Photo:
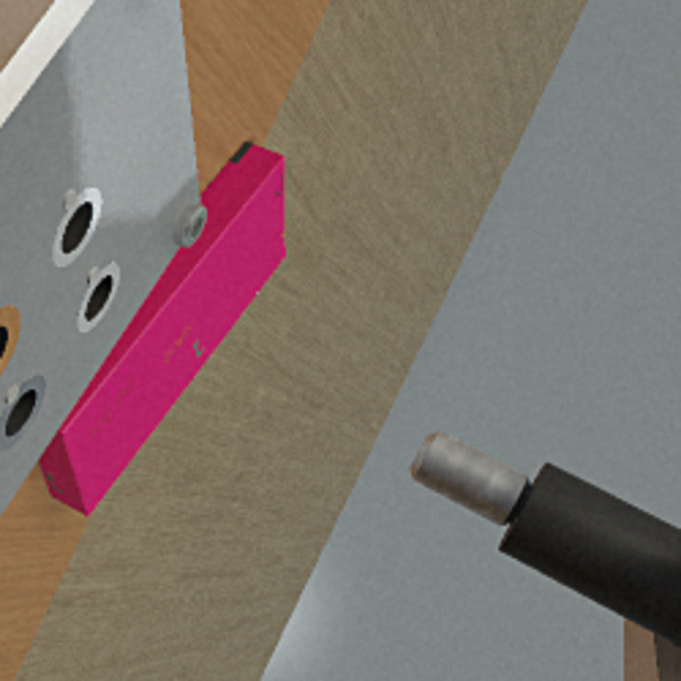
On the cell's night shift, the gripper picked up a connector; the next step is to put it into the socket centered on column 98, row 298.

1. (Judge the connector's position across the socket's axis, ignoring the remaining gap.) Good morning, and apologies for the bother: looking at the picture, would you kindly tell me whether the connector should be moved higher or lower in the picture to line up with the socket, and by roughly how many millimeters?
Lower, by 1 mm

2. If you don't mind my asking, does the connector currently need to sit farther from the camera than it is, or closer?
farther

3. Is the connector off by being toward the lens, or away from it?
Toward the lens, 9 mm.

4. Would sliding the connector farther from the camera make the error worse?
No
